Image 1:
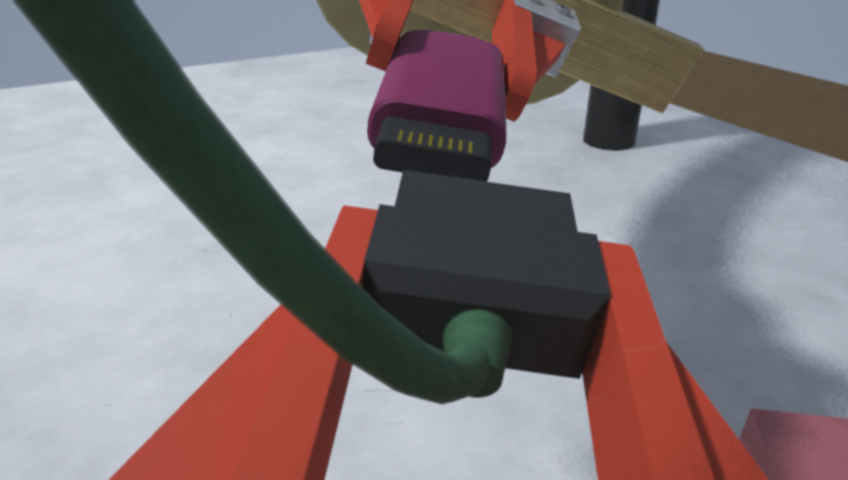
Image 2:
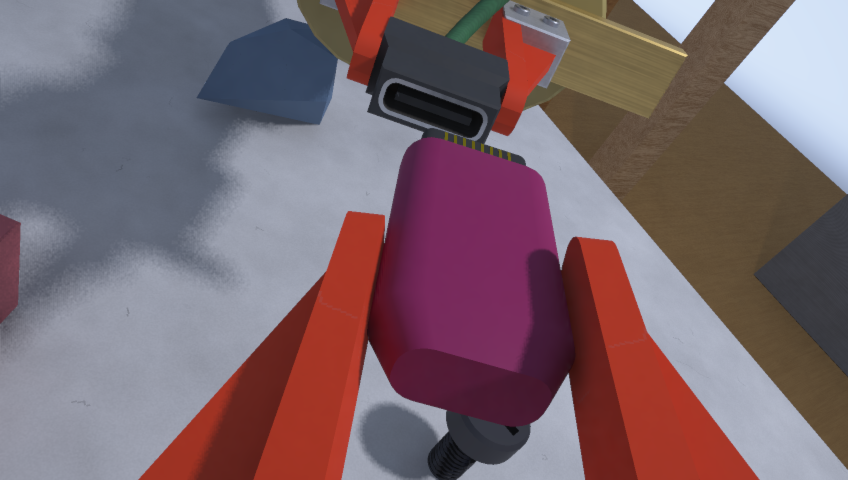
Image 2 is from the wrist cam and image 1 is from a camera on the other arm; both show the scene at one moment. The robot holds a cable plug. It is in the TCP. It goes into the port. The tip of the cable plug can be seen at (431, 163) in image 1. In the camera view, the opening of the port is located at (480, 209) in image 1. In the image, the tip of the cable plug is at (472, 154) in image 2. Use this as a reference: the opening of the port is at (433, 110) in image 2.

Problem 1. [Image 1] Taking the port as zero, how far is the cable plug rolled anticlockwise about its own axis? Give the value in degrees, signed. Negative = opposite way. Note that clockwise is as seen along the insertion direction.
1.8

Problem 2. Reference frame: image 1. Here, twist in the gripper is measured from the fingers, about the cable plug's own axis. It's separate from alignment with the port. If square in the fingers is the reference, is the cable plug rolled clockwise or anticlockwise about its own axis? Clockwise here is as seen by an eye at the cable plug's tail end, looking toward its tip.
clockwise

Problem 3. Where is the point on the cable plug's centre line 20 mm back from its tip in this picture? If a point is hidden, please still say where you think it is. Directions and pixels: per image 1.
(440, 108)

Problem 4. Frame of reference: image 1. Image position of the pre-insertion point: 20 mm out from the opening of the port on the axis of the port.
(482, 142)

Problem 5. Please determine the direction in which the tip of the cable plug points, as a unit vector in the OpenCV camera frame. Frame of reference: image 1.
[-0.09, 0.58, -0.81]

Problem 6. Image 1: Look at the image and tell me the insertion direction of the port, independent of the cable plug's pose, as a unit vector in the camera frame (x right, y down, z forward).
[-0.09, 0.58, -0.81]

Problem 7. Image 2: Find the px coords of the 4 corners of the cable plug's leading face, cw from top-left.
(425, 124), (528, 157), (516, 183), (416, 151)

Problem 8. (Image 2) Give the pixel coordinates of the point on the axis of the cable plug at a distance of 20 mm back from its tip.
(471, 222)

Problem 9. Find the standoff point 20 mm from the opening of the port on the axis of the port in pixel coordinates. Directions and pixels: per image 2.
(425, 165)

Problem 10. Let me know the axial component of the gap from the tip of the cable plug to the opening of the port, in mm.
11.0

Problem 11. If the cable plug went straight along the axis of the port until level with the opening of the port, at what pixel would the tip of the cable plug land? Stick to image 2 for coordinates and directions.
(472, 125)

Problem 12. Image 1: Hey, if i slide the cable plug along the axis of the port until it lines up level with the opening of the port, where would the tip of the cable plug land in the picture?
(425, 202)
